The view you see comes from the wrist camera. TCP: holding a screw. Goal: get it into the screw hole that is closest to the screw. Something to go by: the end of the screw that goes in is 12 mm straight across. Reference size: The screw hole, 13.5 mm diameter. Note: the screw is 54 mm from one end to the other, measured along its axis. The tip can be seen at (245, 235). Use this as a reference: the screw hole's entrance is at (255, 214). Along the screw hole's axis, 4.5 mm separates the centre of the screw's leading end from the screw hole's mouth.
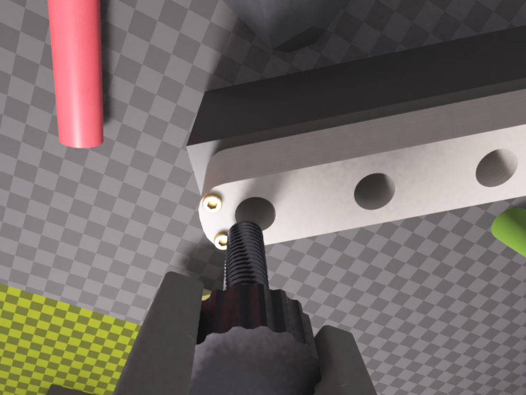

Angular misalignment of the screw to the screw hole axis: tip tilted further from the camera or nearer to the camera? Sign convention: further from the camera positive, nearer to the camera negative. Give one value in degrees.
+2
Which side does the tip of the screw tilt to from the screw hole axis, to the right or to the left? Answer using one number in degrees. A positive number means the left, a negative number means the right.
0
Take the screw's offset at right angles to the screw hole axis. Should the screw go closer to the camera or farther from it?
Closer
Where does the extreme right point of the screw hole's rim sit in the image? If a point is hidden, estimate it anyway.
(275, 213)
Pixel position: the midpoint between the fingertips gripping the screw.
(246, 337)
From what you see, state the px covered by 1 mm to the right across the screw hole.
3.1
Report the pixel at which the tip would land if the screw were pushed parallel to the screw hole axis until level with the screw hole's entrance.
(244, 228)
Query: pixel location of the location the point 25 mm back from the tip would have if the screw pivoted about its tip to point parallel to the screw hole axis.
(246, 288)
